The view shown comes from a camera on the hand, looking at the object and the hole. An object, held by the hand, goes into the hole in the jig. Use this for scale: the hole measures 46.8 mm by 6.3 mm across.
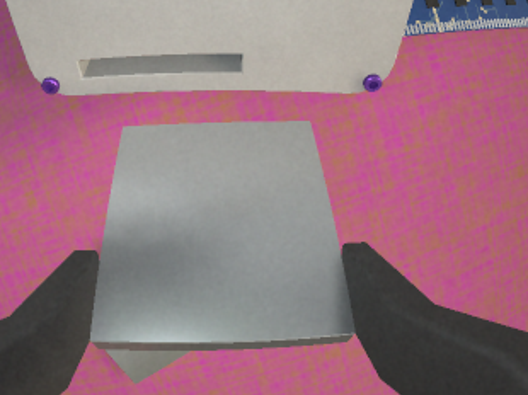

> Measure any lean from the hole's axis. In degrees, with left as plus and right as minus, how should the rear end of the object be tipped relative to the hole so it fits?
+2°
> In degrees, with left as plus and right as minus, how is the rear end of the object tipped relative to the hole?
-2°
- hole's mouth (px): [158, 65]
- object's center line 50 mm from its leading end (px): [222, 332]
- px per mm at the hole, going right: 3.5
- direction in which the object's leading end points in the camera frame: [-0.02, -0.80, 0.60]
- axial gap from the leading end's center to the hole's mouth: 23.9 mm
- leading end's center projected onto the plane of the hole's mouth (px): [217, 71]
